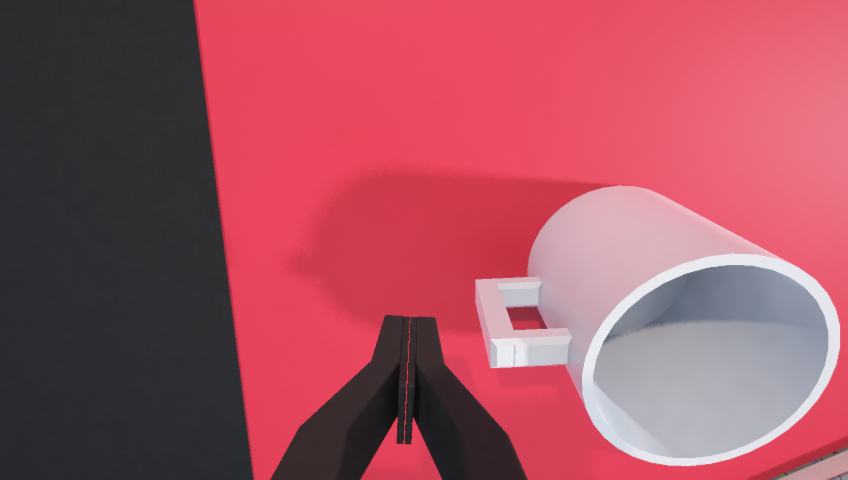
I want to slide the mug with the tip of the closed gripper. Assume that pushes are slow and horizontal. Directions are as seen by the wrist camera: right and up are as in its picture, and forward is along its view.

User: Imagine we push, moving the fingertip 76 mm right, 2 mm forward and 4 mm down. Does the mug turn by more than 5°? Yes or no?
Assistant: No

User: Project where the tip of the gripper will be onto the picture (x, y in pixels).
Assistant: (634, 351)

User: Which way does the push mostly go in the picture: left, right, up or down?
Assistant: right

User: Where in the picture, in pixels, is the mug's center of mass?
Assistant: (627, 300)

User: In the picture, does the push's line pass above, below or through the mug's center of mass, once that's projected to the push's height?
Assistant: Through it
